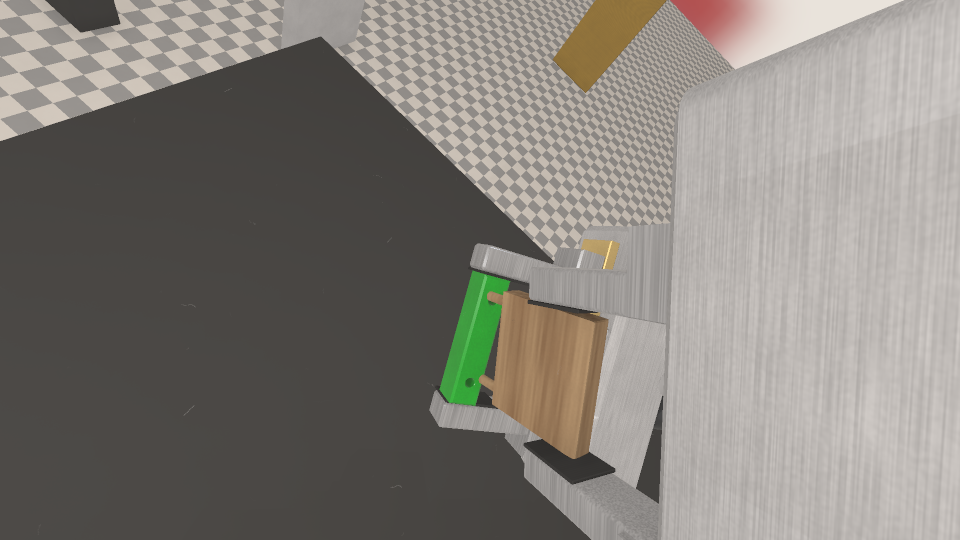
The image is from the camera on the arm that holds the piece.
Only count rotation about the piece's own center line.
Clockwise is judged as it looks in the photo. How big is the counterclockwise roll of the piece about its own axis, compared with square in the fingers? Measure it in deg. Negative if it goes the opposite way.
1.7
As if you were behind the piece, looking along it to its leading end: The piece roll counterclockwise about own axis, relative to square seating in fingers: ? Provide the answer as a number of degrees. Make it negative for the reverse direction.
1.7
